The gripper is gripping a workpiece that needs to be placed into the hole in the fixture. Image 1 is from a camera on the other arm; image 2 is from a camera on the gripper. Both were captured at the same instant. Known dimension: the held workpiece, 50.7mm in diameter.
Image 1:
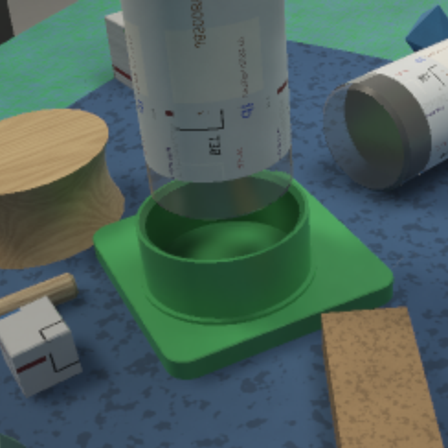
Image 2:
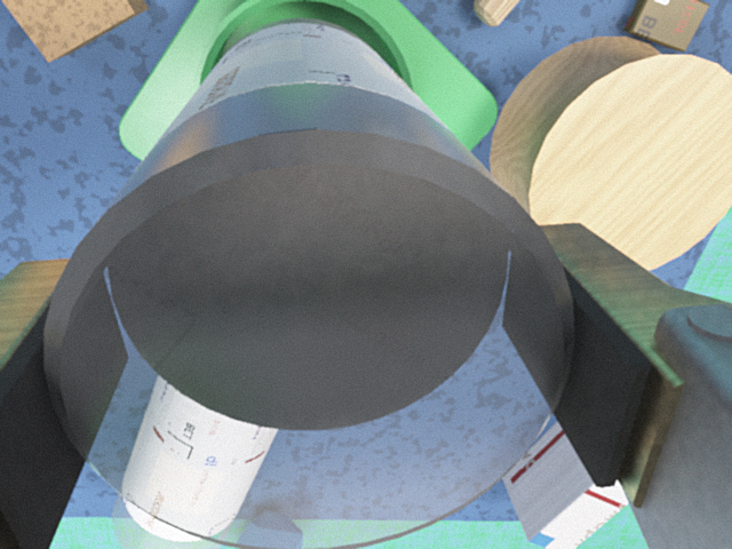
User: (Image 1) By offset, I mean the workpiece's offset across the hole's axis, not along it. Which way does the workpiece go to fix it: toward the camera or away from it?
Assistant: Away from the camera, 0.7 mm.

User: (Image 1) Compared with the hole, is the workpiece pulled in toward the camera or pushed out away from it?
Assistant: Pulled in

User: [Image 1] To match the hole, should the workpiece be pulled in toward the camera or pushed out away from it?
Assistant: Pushed out

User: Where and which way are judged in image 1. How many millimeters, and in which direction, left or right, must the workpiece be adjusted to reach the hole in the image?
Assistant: 1.3 mm, left

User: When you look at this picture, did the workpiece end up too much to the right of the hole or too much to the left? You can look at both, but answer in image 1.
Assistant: right

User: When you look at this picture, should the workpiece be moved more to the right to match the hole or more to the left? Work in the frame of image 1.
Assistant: left
